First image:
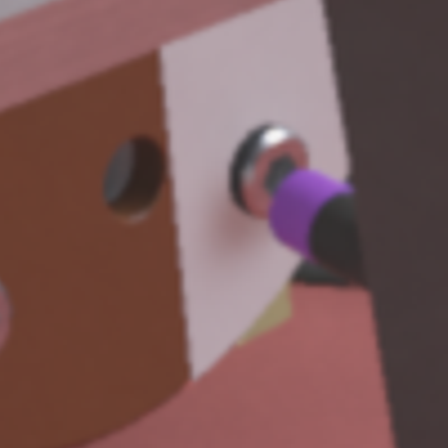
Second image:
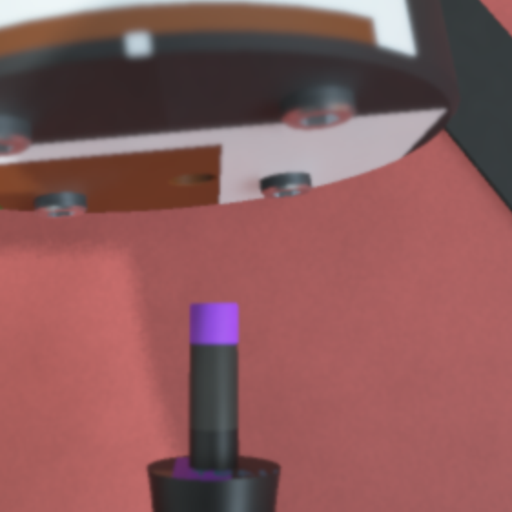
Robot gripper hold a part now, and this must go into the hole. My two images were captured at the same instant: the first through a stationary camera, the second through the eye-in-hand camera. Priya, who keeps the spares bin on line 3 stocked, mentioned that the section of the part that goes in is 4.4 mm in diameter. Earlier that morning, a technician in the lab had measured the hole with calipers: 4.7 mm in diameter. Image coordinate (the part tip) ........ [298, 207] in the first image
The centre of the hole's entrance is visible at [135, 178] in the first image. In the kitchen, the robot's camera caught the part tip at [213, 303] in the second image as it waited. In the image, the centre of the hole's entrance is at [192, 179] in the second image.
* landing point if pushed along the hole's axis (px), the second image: [202, 175]
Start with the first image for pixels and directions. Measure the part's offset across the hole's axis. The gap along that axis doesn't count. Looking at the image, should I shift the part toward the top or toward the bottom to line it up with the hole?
Shift it toward the bottom of the image.
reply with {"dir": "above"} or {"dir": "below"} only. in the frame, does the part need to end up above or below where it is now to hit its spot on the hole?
{"dir": "below"}
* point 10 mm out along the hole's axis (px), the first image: [261, 227]
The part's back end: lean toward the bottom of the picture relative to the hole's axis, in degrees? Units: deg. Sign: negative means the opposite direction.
5.4
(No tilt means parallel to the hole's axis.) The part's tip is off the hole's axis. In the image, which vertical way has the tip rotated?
Up
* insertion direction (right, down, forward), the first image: [-0.73, -0.38, 0.57]
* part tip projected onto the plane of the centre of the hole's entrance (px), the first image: [146, 148]
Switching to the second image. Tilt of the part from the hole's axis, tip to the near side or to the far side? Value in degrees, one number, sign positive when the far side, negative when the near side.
-3.0
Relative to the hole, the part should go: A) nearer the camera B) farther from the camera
B
